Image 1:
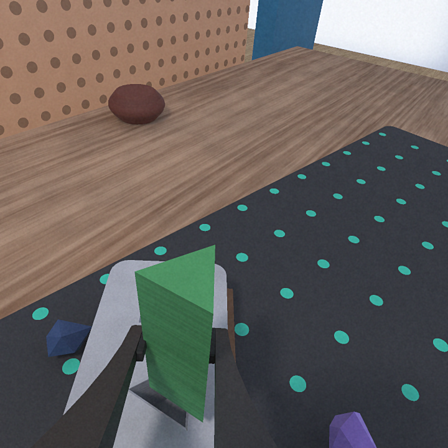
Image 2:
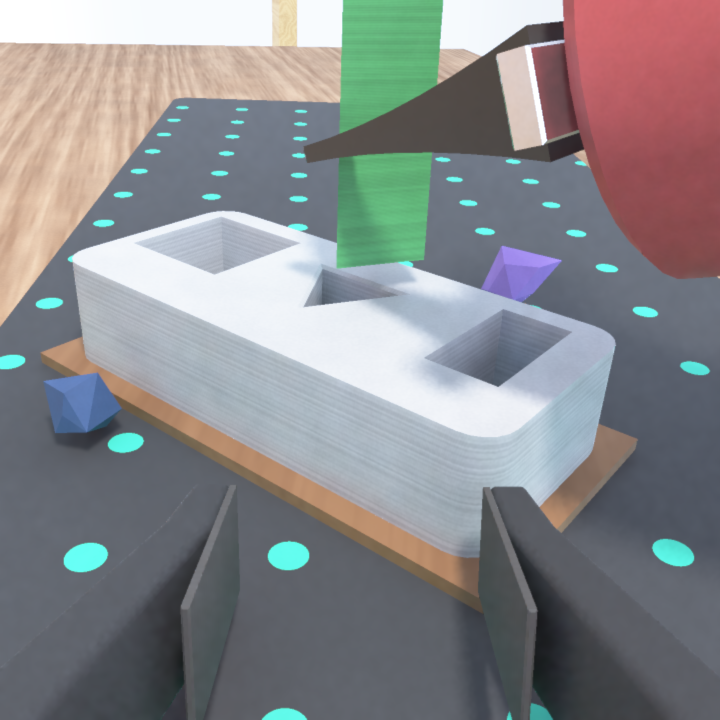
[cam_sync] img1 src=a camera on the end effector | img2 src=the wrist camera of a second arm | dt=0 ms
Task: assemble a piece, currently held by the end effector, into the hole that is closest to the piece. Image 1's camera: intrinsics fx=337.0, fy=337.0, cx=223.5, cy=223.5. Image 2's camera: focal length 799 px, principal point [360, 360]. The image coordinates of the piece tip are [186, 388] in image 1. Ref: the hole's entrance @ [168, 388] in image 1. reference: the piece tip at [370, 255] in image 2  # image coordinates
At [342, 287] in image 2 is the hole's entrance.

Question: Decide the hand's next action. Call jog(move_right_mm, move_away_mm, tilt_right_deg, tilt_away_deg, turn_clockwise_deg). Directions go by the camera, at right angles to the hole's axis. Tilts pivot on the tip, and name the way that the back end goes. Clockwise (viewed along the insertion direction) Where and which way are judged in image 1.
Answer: jog(-7.6, 4.3, -1, -1, -1)
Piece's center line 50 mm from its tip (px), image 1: [187, 314]
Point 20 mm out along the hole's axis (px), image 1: [166, 366]
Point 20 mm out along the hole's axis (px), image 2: [345, 219]
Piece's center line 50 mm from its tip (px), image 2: [379, 67]
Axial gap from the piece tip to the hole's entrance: 8 mm
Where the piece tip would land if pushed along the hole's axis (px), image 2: [369, 282]
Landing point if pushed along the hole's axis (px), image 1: [186, 396]
